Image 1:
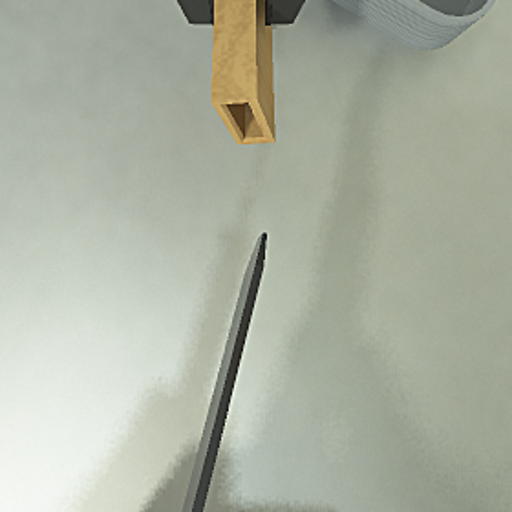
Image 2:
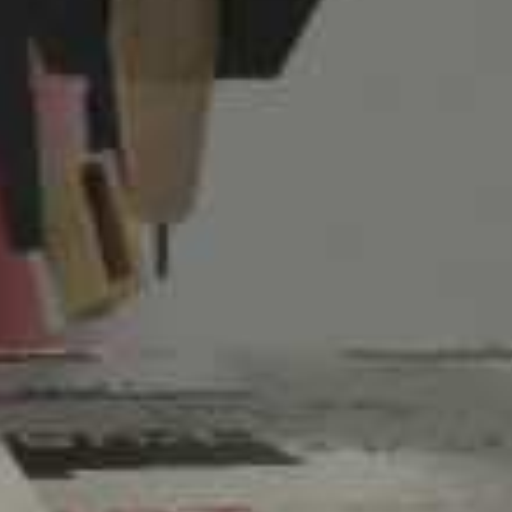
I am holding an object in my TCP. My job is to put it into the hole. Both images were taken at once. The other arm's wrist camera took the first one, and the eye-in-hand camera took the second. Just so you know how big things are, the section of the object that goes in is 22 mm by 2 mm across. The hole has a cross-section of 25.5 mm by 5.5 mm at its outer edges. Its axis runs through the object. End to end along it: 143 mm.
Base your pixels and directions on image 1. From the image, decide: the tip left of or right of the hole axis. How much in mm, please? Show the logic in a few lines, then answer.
Tip at [262, 235], hole at [246, 124]
Gap along the axis ≈ 26.1 mm
Pushed straight in, it lands at [260, 132]
Its miss has a component of 14.8 px right
Scale that way ≈ 3.85 px/mm
Offset = 14.8 / 3.85 = 3.8 mm
So: 3.8 mm right

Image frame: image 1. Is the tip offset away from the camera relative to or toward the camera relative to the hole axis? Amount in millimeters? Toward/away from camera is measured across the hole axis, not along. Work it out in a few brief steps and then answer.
Image 1: tip at [262, 235], hole at [246, 124]
Image 2: tip at [161, 229], hole at [107, 222]
Let g be the gap along the axis, d the offset away from image 1's camera, and s the offset to the right in image 1
s ≈ 3.8 mm
In image 1 it looks 26.7 mm out along the axis: 0.93 g + 0.36 d - 0.01 s = 26.7
In image 2 it looks 7.5 mm across the axis (down is positive): 0.84 d + 0.54 s = 7.5
Solving: g = 26.2 mm, d = 6.5 mm
So: 6.5 mm away

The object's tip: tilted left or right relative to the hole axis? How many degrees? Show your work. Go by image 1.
Tip at [262, 235]
30 mm back along its center line: [226, 376]
If it were straight, that would be at [264, 383]
The difference has a component of 38.5 px left
At about 4.67 px/mm, that's 38.5 / 4.67 = 8.2 mm
Its back end leans asin(8.2 / 30) = 16° that way, so its tip points right
So: 16 degrees right

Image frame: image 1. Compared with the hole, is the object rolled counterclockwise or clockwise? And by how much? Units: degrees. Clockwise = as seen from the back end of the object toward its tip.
17 degrees clockwise
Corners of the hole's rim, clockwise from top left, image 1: [224, 105], [247, 104], [264, 140], [244, 141]
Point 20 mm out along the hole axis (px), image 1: [246, 204]
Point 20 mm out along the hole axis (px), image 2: [131, 204]
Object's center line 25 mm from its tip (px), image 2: [161, 206]
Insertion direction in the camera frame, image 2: [-0.30, 0.24, 0.92]
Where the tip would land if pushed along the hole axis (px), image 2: [128, 251]

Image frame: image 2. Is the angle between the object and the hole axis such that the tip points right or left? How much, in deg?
16 degrees right
